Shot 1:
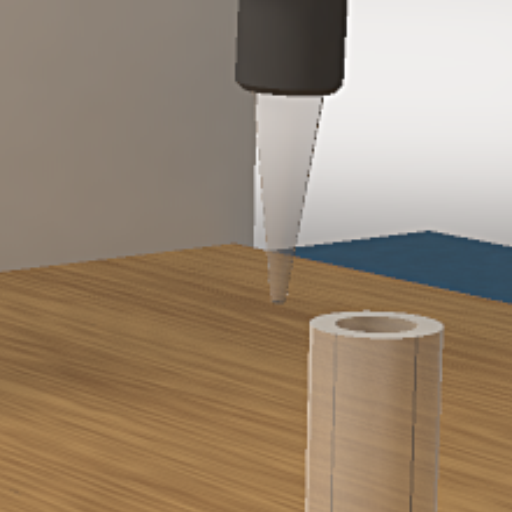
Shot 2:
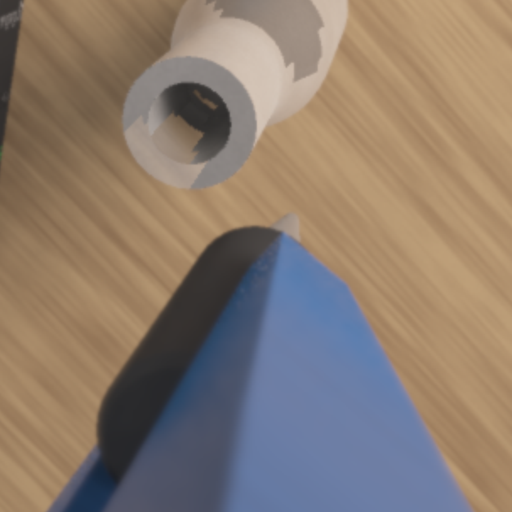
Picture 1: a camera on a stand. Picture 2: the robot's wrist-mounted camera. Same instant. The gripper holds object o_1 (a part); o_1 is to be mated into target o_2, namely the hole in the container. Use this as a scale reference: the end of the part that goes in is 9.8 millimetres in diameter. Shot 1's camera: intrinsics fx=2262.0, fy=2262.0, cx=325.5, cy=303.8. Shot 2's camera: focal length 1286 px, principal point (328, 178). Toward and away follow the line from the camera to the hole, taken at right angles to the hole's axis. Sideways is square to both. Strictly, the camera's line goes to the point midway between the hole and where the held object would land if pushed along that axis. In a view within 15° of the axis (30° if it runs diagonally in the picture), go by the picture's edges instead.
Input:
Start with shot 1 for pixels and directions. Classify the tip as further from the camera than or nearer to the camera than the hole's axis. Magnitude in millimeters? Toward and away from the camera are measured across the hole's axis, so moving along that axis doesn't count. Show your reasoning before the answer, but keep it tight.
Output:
Shot 1: tip at (278, 302), hole at (376, 324)
Shot 2: tip at (291, 219), hole at (189, 123)
Let g be the gap along the axis, d the offset away from shot 1's camera, and s the offset to the right in shot 1
s ≈ -13.4 mm
In shot 1 it looks 2.7 mm out along the axis: 0.98 g + 0.2 d = 2.7
In shot 2 it looks 1.4 mm out along the axis: 0.27 g + 0.75 d + 0.61 s = 1.4
Solving: g = 0.2 mm, d = 12.7 mm
=> 12.7 mm further
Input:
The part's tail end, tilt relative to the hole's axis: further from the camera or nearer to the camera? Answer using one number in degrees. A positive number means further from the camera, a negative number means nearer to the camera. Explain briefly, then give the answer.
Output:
If it were straight, the part would be seen about 79° from end-on
It's seen about 77° from end-on
Its tail end leans 79 - 77 = 2° nearer to the camera, so its tip points further from the camera
=> -2
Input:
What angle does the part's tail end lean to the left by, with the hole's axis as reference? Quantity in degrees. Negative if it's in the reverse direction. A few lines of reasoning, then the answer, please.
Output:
Tip at (278, 302)
30 mm back along its center line: (288, 86)
If it were straight, that would be at (282, 85)
The difference has a component of 6.4 px to the right
At about 7.39 px/mm, that's 6.4 / 7.39 = 0.9 mm
Its tail end leans asin(0.9 / 30) = 2° that way, so its tip points to the left
=> -2
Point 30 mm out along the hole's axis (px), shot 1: (383, 98)
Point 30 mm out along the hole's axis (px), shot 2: (141, 182)
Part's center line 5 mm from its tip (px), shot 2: (286, 229)
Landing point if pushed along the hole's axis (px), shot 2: (291, 219)
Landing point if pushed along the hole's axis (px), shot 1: (278, 303)
